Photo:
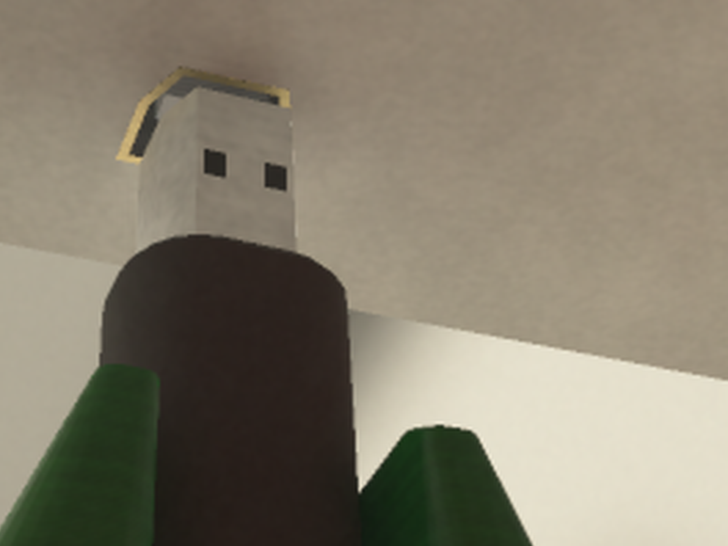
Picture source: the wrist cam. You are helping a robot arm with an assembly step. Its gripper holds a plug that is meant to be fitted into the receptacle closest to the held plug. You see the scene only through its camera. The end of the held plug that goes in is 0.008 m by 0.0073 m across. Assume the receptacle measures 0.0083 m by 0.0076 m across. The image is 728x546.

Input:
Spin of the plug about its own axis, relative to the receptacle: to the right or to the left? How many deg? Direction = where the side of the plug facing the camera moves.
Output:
Right, 1°

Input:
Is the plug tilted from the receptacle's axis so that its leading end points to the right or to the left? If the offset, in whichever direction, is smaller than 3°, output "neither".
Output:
neither

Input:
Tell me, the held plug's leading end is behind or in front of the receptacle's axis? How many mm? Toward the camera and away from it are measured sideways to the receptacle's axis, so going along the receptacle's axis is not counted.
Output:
In front, 1.0 mm

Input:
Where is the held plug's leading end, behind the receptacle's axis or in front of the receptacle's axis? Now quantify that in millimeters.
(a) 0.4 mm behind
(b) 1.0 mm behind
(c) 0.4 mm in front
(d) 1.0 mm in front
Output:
d
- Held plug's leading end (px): [223, 135]
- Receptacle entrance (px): [212, 127]
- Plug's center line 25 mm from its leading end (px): [225, 513]
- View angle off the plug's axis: 48°
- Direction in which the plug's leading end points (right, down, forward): [-0.01, -0.75, 0.66]
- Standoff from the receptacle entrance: 1.5 mm
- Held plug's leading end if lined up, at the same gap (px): [212, 146]
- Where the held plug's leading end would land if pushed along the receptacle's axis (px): [223, 116]
